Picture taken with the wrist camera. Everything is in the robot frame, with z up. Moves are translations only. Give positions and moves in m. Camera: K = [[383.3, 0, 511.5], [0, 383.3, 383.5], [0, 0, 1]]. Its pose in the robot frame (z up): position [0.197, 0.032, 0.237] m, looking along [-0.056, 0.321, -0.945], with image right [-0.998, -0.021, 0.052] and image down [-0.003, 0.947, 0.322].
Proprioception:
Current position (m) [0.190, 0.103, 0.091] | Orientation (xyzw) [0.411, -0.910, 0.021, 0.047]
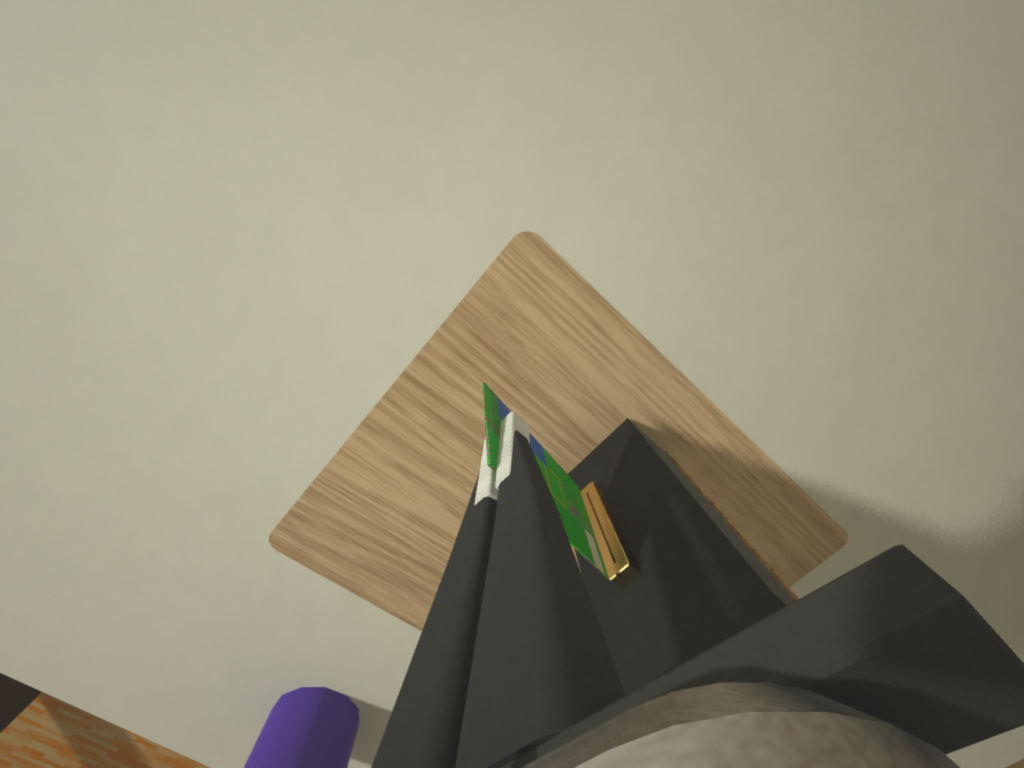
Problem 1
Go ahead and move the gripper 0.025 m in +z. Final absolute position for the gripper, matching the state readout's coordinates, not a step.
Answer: [0.190, 0.103, 0.116]
